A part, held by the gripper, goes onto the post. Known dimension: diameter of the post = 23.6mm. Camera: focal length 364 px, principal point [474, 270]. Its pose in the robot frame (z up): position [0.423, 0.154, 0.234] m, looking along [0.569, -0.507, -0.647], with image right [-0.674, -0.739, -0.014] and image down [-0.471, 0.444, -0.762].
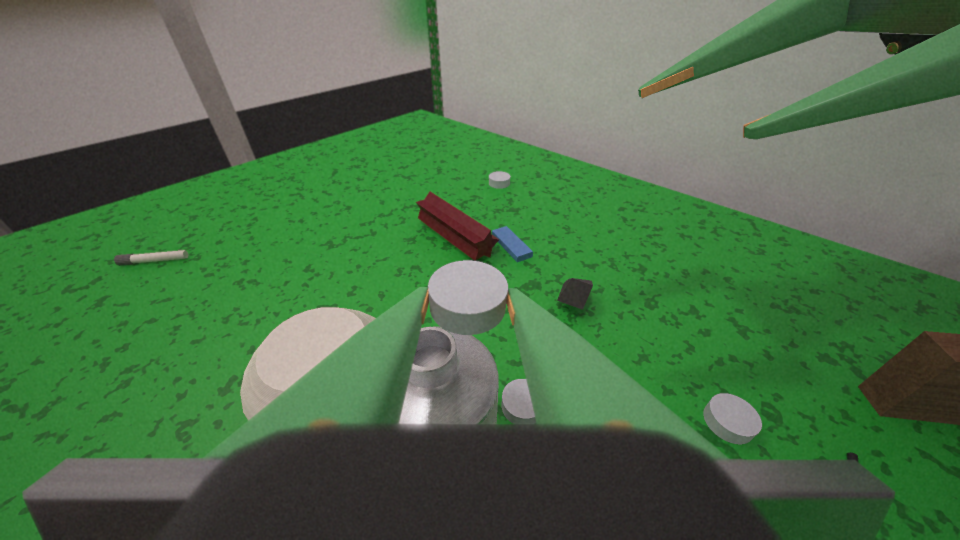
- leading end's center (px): [467, 306]
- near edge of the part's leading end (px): [472, 335]
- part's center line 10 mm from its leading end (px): [468, 287]
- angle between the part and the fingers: 68 deg
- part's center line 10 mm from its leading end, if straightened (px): [467, 287]
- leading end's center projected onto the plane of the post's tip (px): [469, 343]
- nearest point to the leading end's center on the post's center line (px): [422, 310]

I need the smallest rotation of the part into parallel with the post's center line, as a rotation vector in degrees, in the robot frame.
[-2, 1, 0]

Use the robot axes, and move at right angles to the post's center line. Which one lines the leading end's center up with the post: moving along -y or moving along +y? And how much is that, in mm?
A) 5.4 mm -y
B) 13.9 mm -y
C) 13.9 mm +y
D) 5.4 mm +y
C

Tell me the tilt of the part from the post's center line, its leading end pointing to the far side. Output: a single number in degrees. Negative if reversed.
-1

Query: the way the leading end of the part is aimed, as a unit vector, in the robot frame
[0.01, 0.04, -1.00]

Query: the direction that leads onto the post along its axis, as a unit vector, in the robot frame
[0.00, 0.00, -1.00]

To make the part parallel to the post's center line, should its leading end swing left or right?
right

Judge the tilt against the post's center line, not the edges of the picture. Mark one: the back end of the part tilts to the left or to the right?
right

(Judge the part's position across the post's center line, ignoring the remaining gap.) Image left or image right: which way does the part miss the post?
Image right

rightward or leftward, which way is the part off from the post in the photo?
rightward
